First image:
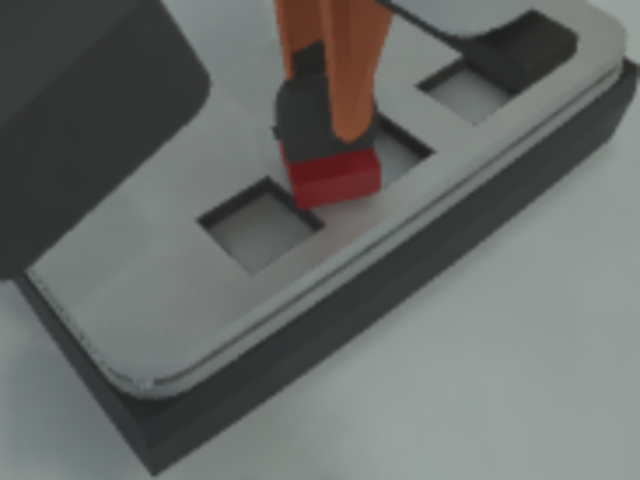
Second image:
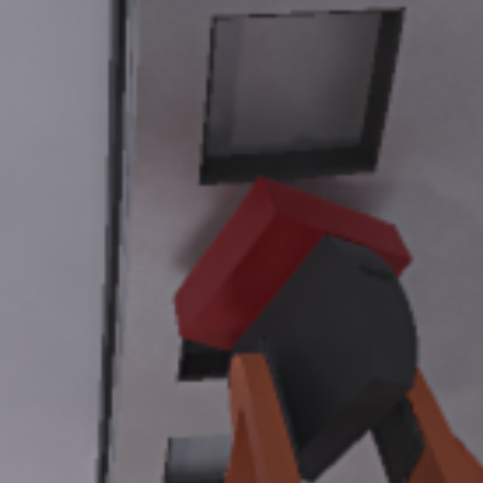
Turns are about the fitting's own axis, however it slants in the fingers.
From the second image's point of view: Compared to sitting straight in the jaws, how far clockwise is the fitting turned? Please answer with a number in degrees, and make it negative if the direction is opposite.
26
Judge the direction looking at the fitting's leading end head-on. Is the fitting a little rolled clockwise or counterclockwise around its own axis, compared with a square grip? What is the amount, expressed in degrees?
Counterclockwise, 26 degrees
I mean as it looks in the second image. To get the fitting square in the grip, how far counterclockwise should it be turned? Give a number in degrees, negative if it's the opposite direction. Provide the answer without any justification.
26
